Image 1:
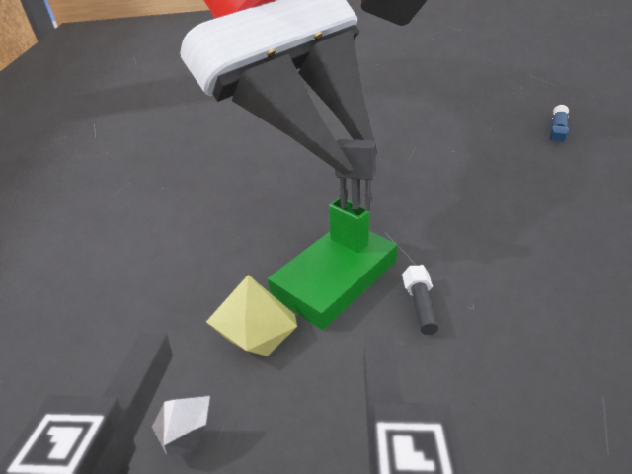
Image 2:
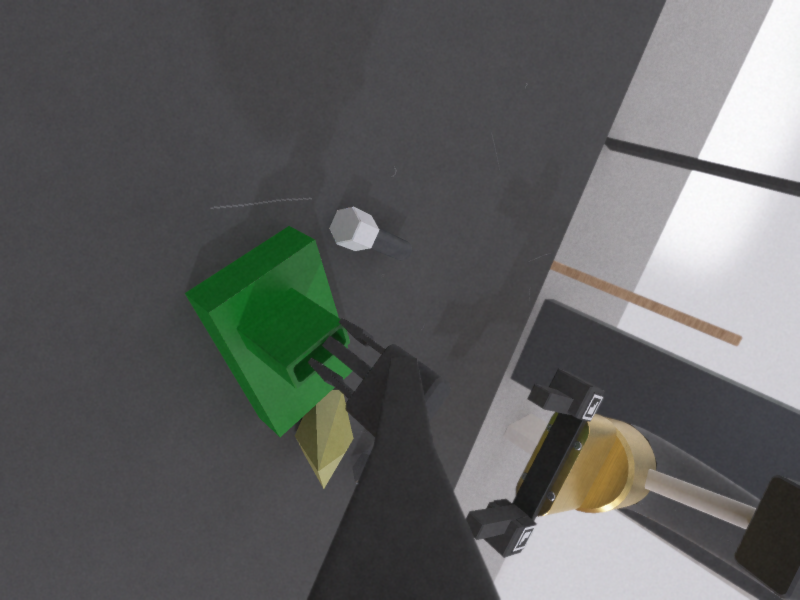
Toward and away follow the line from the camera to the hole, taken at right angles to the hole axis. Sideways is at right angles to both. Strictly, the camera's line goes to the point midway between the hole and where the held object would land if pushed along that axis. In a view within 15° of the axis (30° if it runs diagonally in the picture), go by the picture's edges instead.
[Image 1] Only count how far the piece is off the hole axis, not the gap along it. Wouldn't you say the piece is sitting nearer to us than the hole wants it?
Yes

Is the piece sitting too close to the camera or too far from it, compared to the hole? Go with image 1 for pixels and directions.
Too close

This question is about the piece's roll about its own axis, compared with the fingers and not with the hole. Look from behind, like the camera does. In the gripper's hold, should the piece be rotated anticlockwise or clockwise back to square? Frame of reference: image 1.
It should be rotated clockwise by 31 degrees.

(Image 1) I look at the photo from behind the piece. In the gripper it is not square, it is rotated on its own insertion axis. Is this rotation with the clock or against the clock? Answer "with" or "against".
against

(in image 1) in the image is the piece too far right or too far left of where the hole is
too far right

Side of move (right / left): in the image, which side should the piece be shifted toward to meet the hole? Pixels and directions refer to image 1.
Left

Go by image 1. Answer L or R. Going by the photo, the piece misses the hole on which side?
R

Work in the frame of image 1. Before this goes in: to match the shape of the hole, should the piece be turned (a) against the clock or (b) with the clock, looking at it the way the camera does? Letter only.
b

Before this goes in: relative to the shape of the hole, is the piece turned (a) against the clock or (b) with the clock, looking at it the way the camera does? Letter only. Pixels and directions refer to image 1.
a

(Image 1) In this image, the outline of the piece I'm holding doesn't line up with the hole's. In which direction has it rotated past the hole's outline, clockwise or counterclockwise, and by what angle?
Counterclockwise, 24°.

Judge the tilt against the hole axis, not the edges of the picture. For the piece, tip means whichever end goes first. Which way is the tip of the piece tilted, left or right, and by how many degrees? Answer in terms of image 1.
Right, 2 degrees

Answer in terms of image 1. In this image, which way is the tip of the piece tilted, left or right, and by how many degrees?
Right, 2 degrees

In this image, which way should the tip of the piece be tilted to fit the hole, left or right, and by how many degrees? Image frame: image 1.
Left, 2 degrees

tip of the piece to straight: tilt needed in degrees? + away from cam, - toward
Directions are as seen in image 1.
+5°

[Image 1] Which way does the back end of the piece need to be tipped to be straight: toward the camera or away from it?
The back end needs to be tipped toward the camera.

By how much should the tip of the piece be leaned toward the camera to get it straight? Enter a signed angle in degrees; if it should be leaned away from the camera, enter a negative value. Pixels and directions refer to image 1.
-5°
